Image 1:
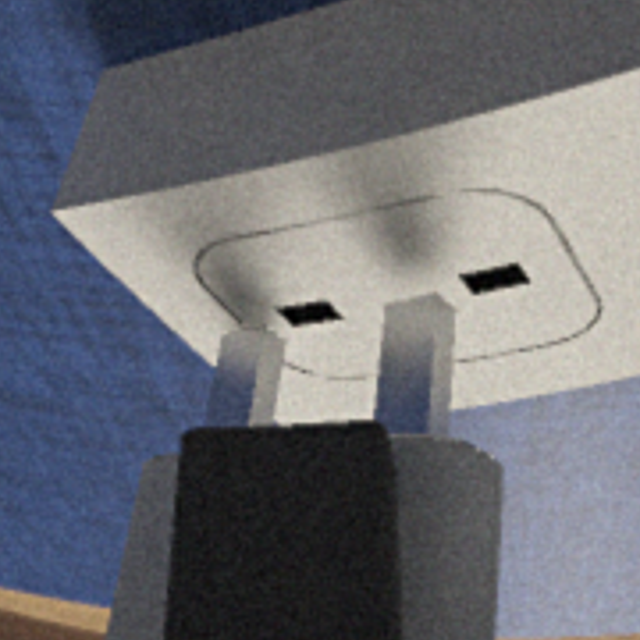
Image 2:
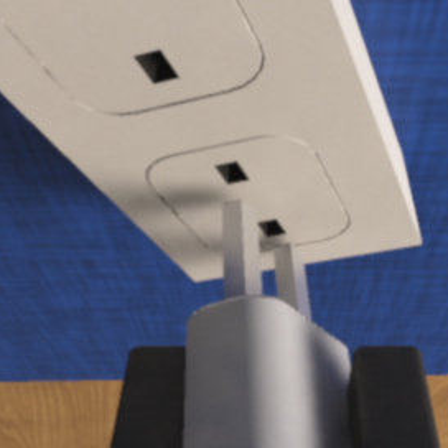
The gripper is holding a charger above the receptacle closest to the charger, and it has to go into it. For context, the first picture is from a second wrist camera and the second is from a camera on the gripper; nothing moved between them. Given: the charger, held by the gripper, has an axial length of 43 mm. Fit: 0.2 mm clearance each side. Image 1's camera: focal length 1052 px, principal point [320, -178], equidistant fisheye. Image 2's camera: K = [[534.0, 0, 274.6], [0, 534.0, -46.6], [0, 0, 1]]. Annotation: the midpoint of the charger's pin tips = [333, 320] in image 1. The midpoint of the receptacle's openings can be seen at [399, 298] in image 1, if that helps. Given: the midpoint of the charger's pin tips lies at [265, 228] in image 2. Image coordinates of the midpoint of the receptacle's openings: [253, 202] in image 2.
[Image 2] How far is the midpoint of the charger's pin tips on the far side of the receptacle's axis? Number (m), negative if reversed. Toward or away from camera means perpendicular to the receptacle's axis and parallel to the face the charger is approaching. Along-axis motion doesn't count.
0.0072

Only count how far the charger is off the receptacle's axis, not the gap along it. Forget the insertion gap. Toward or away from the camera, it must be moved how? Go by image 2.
Toward the camera

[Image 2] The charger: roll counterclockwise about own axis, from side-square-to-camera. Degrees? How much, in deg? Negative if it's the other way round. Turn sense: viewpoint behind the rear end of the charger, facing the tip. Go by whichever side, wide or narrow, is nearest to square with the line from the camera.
24

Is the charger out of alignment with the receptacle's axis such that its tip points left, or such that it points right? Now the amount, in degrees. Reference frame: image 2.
left, 5 degrees

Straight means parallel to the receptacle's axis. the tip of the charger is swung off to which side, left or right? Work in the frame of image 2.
left

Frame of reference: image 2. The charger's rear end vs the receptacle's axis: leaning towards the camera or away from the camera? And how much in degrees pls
away, 1 degree

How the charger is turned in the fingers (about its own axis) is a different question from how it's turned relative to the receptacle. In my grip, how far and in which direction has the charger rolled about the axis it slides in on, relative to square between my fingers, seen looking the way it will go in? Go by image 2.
25° counterclockwise

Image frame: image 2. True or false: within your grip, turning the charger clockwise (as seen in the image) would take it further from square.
False

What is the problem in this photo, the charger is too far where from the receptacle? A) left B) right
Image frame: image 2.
B

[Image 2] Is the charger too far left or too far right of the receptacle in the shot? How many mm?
Right, 2.4 mm

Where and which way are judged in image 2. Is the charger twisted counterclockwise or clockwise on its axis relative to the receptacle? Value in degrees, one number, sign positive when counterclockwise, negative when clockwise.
7

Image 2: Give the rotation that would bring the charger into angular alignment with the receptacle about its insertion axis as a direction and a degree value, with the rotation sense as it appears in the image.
clockwise 7 deg
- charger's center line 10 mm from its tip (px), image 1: [323, 401]
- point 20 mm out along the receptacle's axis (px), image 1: [384, 463]
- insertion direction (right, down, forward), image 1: [0.11, -0.53, 0.84]
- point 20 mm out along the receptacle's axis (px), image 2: [250, 321]
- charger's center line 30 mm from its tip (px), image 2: [281, 424]
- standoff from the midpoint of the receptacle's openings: 0.0016 m
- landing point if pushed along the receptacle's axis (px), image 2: [265, 220]
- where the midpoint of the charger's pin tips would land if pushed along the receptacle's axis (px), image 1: [335, 308]
